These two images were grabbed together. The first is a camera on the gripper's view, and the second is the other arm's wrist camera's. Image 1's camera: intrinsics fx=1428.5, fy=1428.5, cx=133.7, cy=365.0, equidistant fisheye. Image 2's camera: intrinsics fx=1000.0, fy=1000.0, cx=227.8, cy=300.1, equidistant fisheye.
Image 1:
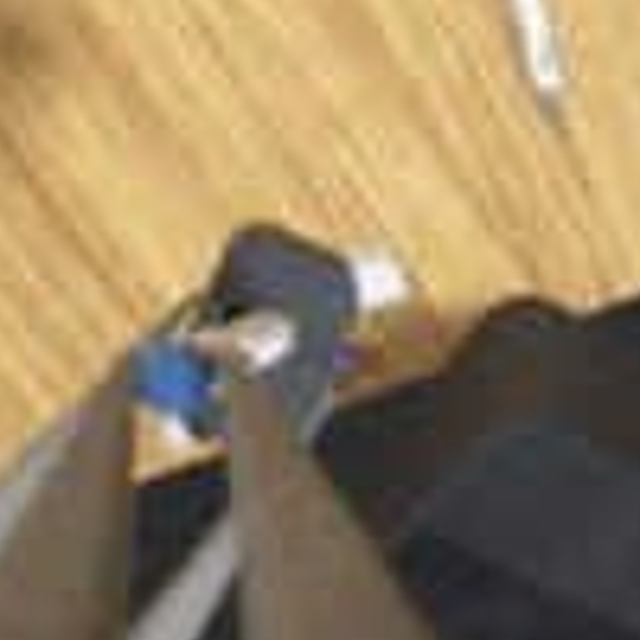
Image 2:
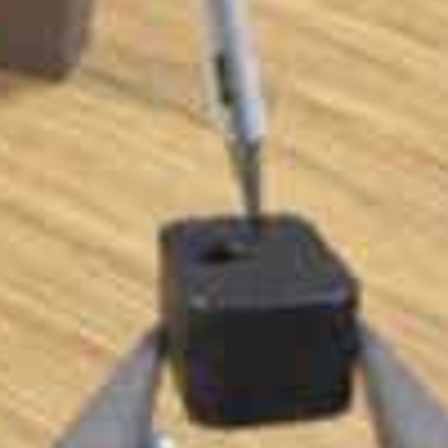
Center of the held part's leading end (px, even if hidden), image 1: [282, 329]
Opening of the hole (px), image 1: [238, 330]
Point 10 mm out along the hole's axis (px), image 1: [236, 339]
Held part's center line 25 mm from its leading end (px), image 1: [268, 336]
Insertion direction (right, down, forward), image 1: [0.11, -0.22, 0.97]
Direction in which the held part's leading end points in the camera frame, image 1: [0.21, -0.07, 0.97]
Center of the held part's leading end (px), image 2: [260, 241]
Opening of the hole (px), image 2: [220, 253]
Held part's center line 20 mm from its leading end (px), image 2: [242, 135]
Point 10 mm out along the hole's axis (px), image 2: [220, 200]
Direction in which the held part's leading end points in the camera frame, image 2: [0.17, 0.92, 0.35]
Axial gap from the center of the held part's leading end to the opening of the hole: 0 mm
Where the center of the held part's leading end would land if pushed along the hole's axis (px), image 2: [260, 242]
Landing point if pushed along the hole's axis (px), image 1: [282, 329]

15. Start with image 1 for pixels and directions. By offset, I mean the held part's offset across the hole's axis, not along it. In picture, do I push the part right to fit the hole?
No

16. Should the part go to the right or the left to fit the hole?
It should go to the left.

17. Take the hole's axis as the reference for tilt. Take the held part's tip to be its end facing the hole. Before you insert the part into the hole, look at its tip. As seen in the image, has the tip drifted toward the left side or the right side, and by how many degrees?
The right side, 6 degrees

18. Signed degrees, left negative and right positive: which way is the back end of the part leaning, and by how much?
-6°

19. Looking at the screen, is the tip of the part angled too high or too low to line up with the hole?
Too low
